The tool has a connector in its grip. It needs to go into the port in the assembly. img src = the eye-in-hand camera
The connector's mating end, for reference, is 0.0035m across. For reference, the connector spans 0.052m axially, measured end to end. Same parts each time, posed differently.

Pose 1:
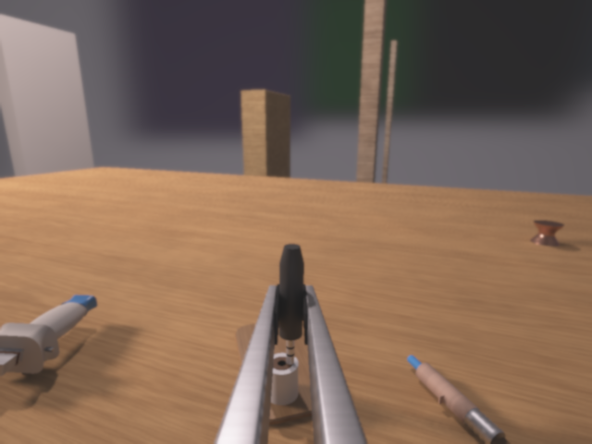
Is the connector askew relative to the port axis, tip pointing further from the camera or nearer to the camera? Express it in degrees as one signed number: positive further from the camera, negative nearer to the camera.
0.0
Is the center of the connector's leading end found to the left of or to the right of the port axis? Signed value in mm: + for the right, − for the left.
3
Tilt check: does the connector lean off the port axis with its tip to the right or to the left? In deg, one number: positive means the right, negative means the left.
-0.8

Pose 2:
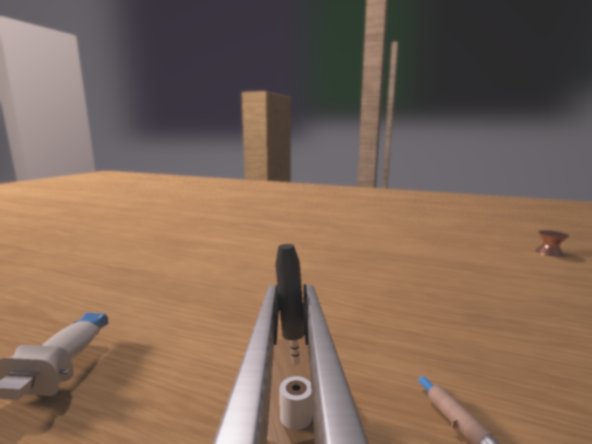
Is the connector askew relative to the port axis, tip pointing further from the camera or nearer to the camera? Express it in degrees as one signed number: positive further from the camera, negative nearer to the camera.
-0.4
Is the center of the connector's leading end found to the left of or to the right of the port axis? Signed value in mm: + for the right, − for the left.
0
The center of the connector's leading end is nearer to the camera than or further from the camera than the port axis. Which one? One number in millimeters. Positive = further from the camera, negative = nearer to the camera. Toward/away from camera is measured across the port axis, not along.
1
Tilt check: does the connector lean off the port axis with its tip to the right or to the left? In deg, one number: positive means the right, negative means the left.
4.6

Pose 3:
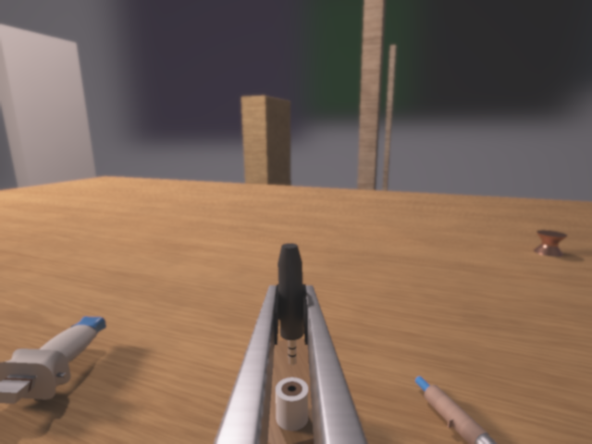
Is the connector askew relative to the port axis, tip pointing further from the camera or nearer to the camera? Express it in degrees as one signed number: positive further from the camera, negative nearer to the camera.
-0.7
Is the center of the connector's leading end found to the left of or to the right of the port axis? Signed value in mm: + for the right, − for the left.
0
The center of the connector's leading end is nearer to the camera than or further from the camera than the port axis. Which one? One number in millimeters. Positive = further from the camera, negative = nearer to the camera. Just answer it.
1
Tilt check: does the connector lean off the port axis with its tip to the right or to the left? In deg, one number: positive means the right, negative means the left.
0.8

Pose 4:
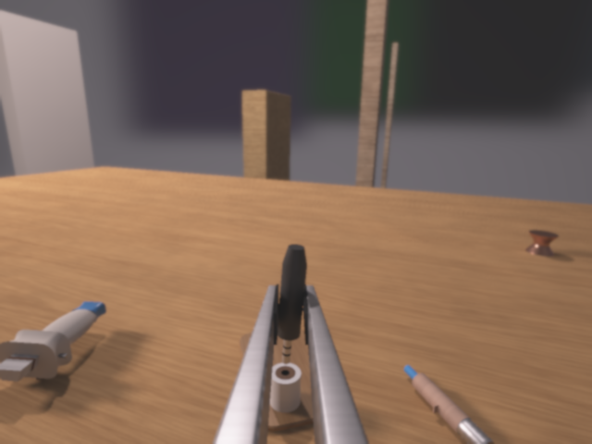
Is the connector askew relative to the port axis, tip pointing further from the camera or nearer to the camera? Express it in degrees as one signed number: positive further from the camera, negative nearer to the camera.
0.5
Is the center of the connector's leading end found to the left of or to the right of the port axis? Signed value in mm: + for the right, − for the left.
0
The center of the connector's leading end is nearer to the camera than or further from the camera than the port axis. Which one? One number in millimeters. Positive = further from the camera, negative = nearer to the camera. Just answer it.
-6
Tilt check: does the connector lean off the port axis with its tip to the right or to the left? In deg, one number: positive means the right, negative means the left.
-3.7
